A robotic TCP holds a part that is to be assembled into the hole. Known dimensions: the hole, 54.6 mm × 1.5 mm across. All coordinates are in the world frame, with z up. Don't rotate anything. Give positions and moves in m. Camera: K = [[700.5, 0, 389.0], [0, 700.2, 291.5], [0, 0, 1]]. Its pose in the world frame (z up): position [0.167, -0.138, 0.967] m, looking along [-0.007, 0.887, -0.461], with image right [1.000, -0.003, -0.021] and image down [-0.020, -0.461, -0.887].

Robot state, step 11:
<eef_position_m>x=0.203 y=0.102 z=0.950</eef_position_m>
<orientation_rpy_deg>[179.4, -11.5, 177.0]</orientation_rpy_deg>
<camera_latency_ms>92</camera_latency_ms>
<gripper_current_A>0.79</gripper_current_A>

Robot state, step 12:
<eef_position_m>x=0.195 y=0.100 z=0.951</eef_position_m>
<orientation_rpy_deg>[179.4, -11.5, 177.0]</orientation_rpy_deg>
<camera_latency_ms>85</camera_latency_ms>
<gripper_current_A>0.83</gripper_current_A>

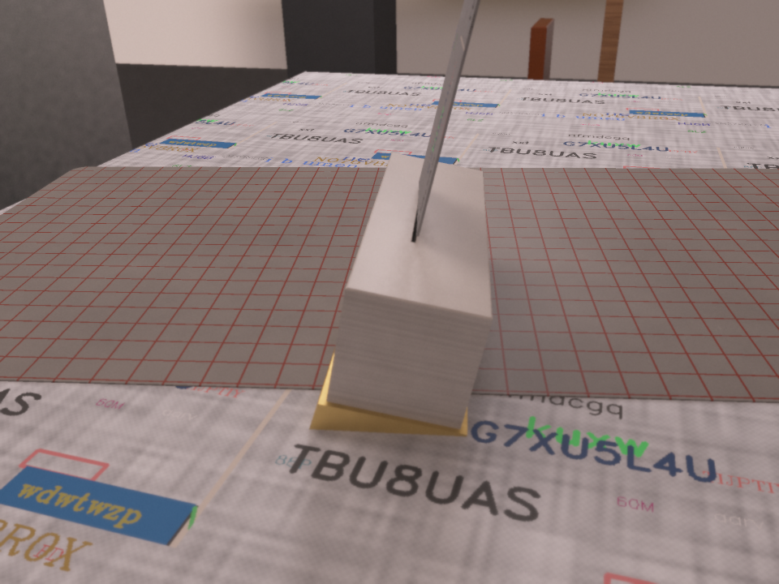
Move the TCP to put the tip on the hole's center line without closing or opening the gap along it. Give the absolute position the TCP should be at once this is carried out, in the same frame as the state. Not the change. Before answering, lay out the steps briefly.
Now at x=0.195 y=0.100 z=0.951
Move by x=0.000 y=-0.002 z=0.000
x: 0.195 + 0.000 = 0.195
y: 0.100 - 0.002 = 0.098
z: 0.951 + 0.000 = 0.951
Answer: x=0.195 y=0.098 z=0.951

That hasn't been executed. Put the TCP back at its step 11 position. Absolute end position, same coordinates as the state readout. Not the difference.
x=0.203 y=0.102 z=0.950

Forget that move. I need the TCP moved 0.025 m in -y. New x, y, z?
x=0.195 y=0.075 z=0.951
